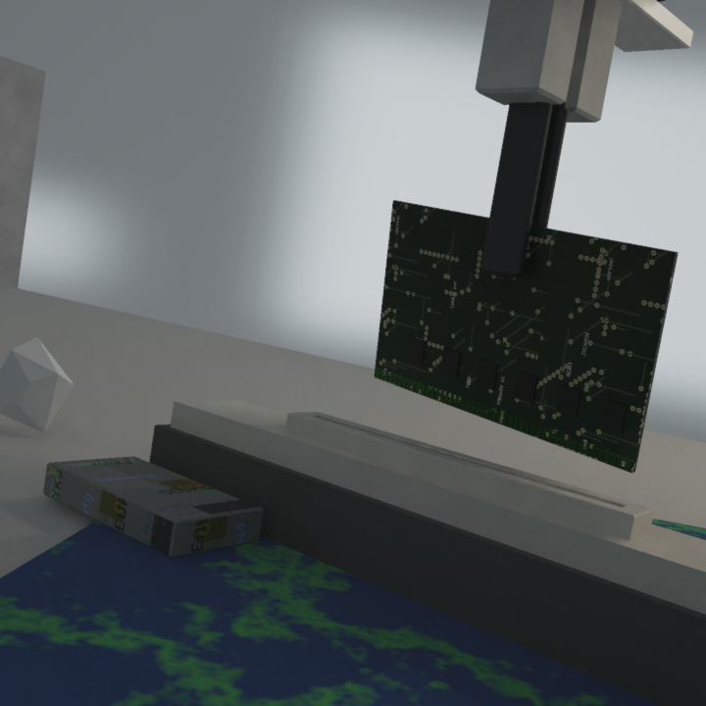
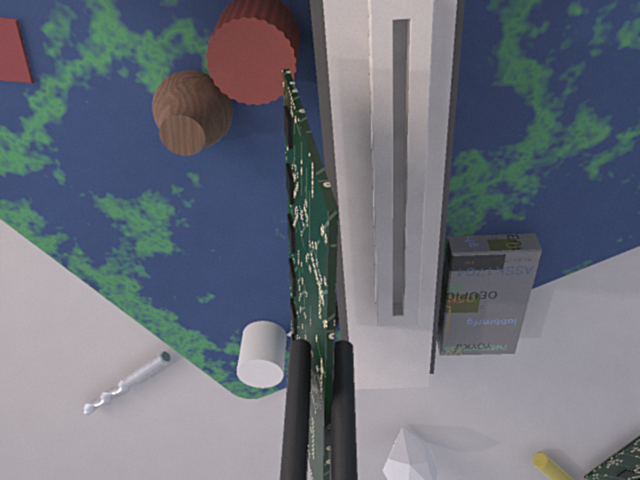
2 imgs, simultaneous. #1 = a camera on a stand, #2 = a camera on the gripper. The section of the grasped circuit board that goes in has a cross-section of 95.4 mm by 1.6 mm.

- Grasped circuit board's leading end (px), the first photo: [489, 419]
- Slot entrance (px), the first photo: [450, 455]
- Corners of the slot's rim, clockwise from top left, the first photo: [313, 416], [320, 415], [624, 504], [618, 506]
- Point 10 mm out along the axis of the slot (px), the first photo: [457, 419]
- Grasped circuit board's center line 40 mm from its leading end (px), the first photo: [508, 291]
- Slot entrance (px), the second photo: [399, 198]
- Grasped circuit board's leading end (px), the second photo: [290, 238]
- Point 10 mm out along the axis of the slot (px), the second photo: [403, 220]
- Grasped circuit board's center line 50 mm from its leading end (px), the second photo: [319, 378]
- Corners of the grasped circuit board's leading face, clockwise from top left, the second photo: [282, 79], [289, 78], [296, 350], [291, 351]
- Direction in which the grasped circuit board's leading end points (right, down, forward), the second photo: [-0.16, -0.58, 0.80]
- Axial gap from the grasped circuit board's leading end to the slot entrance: 7.7 mm
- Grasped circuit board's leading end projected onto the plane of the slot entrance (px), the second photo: [292, 221]
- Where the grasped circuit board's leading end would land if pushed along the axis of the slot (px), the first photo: [485, 444]

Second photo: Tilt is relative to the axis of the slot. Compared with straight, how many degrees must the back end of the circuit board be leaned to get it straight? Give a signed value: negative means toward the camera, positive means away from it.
+3.9°

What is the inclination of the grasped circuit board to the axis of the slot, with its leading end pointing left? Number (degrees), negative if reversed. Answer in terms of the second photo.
10.6

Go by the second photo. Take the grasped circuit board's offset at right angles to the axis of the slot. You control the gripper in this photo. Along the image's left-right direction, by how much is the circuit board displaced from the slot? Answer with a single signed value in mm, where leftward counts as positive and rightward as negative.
+30.5 mm

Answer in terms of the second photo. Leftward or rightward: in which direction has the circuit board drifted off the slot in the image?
Leftward

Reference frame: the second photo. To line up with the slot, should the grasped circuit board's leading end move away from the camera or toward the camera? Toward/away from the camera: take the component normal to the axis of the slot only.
Toward

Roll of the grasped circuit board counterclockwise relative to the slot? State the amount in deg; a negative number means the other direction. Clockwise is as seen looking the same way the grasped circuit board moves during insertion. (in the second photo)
-5.4
